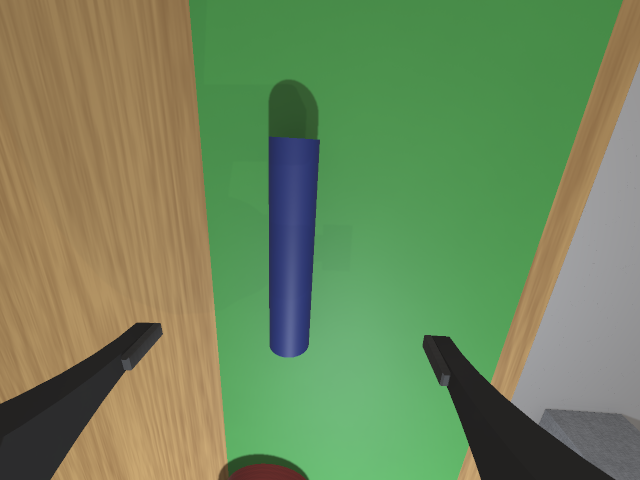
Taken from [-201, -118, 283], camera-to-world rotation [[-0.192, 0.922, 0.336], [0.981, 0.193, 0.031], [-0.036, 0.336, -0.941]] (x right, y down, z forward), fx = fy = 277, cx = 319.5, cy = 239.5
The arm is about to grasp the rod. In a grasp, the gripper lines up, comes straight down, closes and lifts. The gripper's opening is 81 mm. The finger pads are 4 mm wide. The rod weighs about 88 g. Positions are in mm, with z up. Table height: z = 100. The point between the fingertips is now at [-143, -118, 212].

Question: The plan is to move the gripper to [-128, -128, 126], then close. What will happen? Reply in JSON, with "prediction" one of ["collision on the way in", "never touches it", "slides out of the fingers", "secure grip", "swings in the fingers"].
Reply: {"prediction": "slides out of the fingers"}
